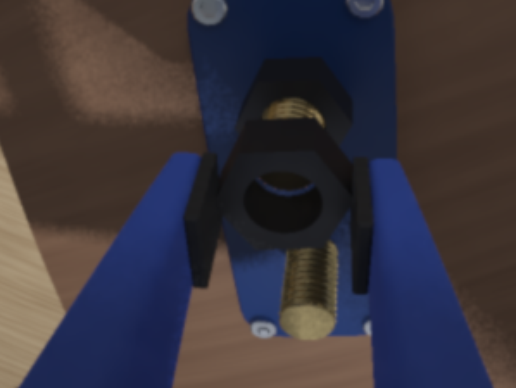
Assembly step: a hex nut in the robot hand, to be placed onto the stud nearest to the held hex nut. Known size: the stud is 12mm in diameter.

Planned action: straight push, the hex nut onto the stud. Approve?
Yes. It's lined up and straight, so slide it straight on.
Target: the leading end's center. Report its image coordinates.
(286, 166)
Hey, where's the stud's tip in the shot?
(286, 165)
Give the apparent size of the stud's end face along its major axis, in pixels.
68
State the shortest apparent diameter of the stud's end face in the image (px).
55
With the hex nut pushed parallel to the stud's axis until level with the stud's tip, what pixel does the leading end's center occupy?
(287, 164)
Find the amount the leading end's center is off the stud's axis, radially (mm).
0.0
